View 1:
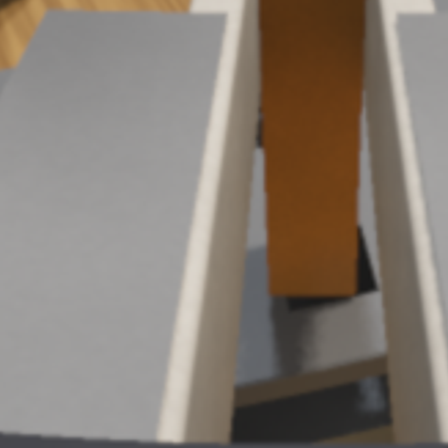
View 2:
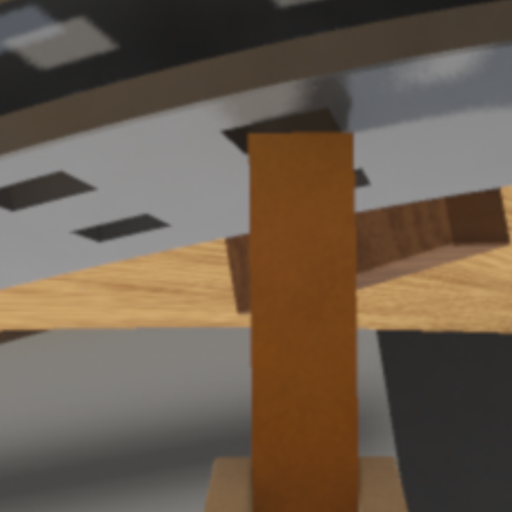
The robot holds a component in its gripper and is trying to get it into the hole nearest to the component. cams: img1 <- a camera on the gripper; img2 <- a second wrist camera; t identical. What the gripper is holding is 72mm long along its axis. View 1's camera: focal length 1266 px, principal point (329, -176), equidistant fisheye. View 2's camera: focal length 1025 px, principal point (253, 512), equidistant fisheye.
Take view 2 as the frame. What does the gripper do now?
Tilt the component's tail end 8.9 deg right, pivoting on its tip. Roll it 9.8 deg counterclockwise, as seen from its tail end. Move the component 2 mm left. Then slide it straight in.

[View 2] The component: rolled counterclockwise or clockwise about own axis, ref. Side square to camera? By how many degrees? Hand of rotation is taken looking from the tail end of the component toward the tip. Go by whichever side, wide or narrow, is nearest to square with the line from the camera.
0.0 deg
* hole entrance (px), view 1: (326, 267)
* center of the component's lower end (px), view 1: (311, 262)
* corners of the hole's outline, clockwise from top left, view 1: (275, 243), (361, 224), (379, 291), (289, 311)
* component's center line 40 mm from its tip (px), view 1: (312, 35)
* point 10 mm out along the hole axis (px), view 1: (314, 220)
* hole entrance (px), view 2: (284, 132)
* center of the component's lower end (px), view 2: (301, 145)
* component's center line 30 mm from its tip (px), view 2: (304, 412)
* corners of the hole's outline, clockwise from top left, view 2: (219, 130), (328, 107), (343, 134), (244, 155)
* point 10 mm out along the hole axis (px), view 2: (299, 216)
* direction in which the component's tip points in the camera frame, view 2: [-0.01, -0.99, -0.11]
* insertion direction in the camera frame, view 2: [-0.16, -0.98, -0.08]
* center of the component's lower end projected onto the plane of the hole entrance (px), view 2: (298, 128)
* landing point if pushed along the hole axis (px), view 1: (314, 271)

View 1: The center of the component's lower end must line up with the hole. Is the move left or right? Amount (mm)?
right, 2 mm

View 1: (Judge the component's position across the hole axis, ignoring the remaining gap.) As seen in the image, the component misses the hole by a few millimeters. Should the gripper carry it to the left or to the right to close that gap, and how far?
To the right, 2 mm
